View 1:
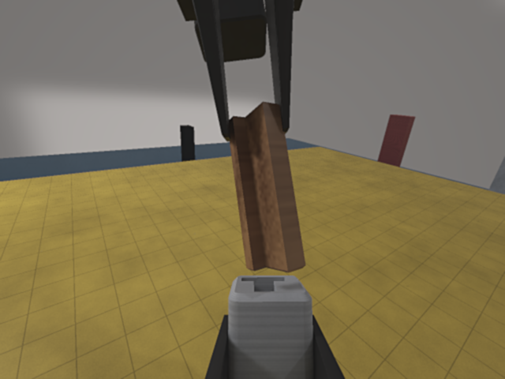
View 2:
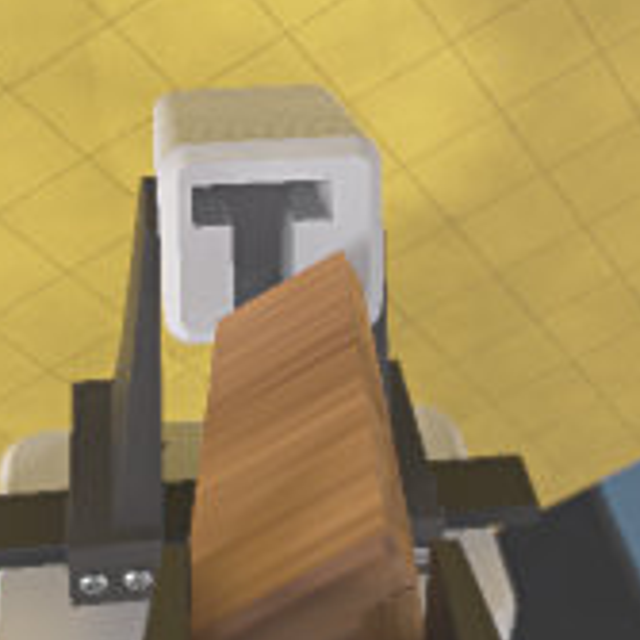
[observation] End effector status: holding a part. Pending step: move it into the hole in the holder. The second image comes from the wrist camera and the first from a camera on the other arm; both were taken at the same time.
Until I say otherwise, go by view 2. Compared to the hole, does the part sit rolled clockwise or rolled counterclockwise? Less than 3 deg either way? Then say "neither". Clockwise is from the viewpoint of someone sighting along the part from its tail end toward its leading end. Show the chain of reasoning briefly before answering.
Across its leading end, its midline runs from (260, 372) to (372, 308)
Matched to the hole, that would run from (251, 341) to (381, 340)
So it's rolled about 31° counterclockwise
Final answer: counterclockwise
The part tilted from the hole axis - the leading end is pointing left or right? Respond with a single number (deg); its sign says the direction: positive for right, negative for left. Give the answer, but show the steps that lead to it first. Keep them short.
Leading end at (316, 341)
50 mm back along its center line: (333, 562)
If it were straight, that would be at (401, 558)
The difference has a component of 64.8 px left
At about 9.95 px/mm, that's 64.8 / 9.95 = 6.5 mm
Its tail end leans asin(6.5 / 50) = 7° that way, so its leading end points right
Final answer: 7
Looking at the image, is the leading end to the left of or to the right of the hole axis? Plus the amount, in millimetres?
right, 2.6 mm
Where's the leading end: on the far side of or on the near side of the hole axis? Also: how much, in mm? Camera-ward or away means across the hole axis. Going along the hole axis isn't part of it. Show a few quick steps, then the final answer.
View 2: leading end at (316, 341), hole at (264, 250)
View 1: leading end at (280, 267), hole at (264, 283)
Let g be the gap along the axis, d the offset away from view 2's camera, and s the offset to the right in view 2
s ≈ 2.6 mm
In view 2 it looks 14.5 mm out along the axis: 0.37 g + 0.93 d - 0.02 s = 14.5
In view 1 it looks 6.4 mm out along the axis: 0.96 g - 0.26 d + 0.1 s = 6.4
Solving: g = 9.6 mm, d = 11.8 mm
Final answer: far side, 11.8 mm
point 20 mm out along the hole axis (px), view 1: (264, 238)
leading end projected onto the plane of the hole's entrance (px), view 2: (305, 313)
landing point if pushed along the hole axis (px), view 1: (280, 291)
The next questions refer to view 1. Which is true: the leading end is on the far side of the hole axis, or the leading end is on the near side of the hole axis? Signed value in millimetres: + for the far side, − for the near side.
-9.8
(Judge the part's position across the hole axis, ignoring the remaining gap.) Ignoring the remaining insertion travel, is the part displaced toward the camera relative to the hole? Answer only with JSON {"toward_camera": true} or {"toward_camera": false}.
{"toward_camera": true}
